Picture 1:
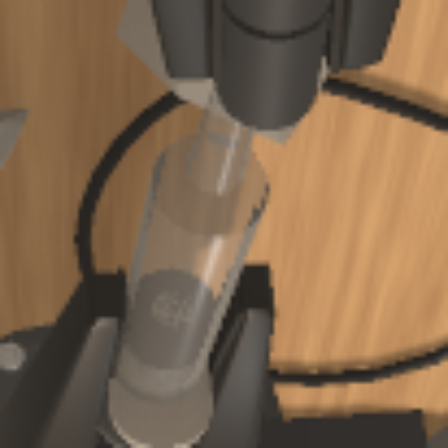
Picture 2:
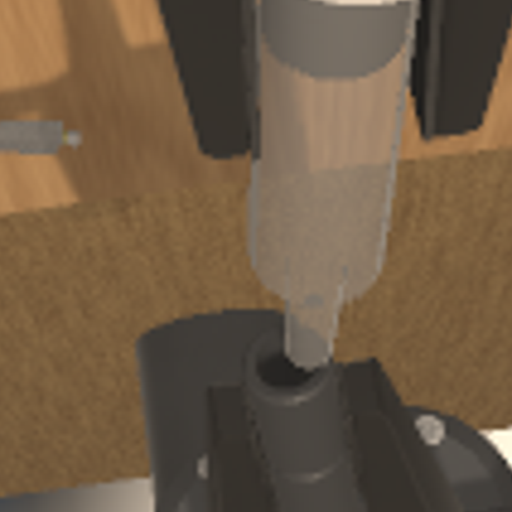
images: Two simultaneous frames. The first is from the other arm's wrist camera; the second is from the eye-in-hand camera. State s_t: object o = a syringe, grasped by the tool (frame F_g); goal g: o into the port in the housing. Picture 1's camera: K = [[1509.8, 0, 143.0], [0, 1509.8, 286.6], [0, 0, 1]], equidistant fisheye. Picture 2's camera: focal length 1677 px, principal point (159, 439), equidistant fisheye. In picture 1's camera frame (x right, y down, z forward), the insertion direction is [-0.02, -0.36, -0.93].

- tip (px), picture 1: (239, 88)
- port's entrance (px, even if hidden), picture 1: (266, 87)
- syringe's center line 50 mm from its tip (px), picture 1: (169, 320)
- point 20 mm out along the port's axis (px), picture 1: (256, 186)
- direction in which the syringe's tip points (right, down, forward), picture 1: [0.11, -0.42, -0.90]
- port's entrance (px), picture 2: (286, 361)
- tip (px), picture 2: (309, 348)
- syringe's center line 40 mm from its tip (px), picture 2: (329, 83)
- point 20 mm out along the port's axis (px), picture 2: (259, 241)
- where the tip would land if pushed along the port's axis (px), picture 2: (309, 352)
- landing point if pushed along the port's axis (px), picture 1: (239, 83)
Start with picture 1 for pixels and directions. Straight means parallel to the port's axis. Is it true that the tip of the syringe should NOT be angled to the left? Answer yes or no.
no
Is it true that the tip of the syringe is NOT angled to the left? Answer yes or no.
yes
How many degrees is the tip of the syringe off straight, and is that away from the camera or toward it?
4.4°, away from the camera
